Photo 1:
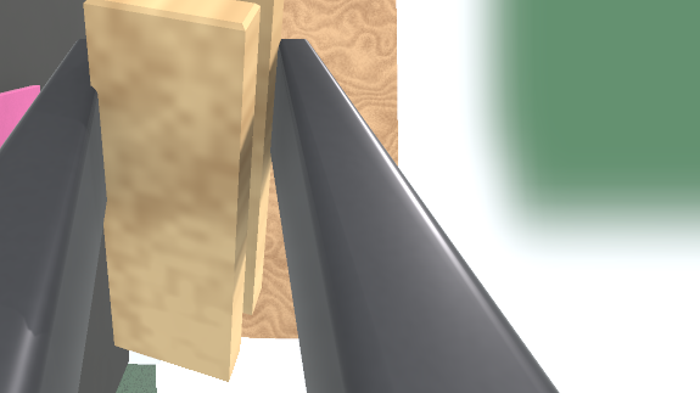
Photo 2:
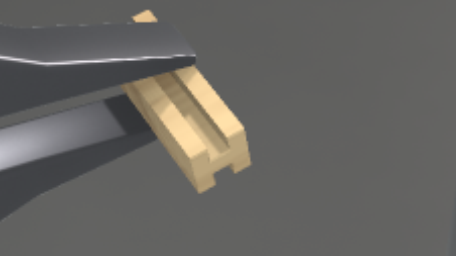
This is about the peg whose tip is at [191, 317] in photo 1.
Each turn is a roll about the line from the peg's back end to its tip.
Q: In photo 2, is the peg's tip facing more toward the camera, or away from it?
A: Toward

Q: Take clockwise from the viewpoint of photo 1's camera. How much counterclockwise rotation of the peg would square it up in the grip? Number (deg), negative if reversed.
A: 20
